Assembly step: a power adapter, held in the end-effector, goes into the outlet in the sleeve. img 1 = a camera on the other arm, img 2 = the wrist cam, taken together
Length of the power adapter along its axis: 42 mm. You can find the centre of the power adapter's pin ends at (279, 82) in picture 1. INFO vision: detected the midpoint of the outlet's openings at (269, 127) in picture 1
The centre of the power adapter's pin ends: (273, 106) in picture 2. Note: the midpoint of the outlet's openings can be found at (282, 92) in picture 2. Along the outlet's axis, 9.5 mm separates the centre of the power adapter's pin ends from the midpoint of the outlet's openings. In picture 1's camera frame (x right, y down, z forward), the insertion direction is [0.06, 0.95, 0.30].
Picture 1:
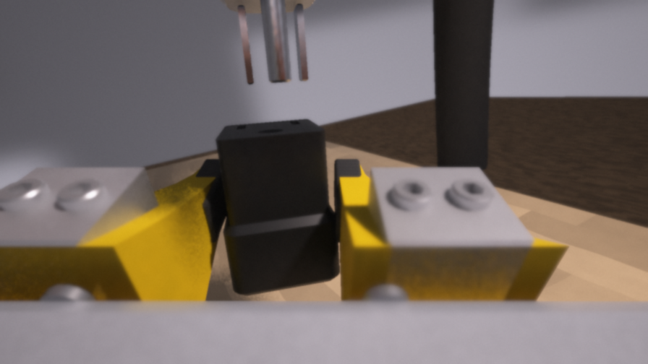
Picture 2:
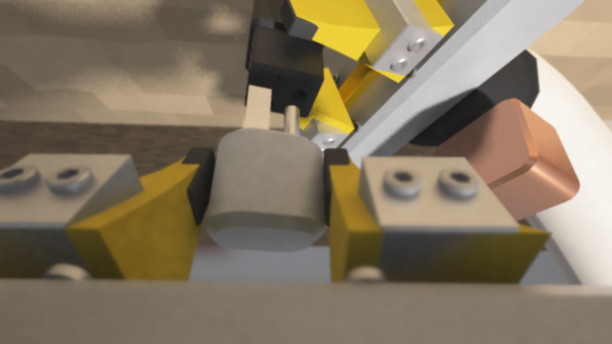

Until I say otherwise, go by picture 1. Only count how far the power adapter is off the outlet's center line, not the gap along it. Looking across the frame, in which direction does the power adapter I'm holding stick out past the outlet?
To the right.
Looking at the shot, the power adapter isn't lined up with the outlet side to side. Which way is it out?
Right
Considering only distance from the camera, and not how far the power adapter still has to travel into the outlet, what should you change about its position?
Move it closer to the camera
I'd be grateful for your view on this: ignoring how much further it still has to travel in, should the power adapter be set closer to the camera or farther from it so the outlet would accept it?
closer
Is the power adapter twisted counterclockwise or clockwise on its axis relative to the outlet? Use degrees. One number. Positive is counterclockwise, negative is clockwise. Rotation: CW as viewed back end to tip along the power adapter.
-1
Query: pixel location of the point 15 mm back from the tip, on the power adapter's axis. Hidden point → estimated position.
(271, 9)
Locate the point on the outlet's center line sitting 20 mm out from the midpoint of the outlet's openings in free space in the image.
(258, 30)
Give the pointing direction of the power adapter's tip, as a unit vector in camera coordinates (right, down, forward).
[0.06, 0.95, 0.30]
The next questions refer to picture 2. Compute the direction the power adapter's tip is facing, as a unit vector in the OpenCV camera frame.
[-0.01, -0.87, 0.49]
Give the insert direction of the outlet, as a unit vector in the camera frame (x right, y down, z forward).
[-0.01, -0.87, 0.49]
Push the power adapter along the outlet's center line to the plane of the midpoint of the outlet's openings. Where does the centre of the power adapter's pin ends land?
(274, 83)
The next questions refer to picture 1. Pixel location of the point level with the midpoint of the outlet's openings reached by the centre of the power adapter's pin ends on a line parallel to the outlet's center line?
(283, 124)
